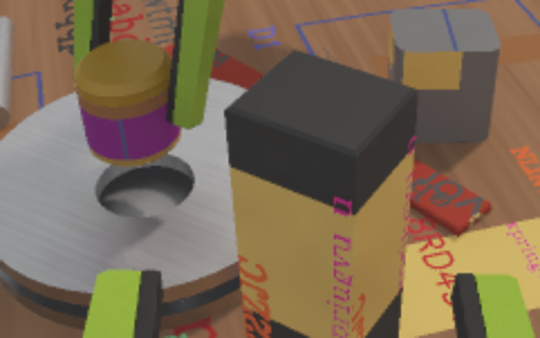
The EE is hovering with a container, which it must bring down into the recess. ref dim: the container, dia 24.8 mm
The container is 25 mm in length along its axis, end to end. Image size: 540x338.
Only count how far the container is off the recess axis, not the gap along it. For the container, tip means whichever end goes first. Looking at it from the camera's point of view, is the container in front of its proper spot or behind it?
behind
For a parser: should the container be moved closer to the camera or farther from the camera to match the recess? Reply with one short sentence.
It should be moved closer to the camera.
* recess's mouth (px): [144, 183]
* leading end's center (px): [135, 141]
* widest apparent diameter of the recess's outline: 100 px
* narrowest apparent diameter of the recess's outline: 63 px
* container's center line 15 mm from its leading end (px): [127, 95]
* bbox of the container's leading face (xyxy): [96, 118, 174, 166]
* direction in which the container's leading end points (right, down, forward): [0.04, 0.69, 0.72]
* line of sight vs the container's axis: 53 deg
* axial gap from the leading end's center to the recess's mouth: 11.7 mm
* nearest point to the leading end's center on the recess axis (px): [138, 149]
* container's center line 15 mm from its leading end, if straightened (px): [127, 95]
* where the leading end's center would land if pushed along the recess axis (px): [141, 175]
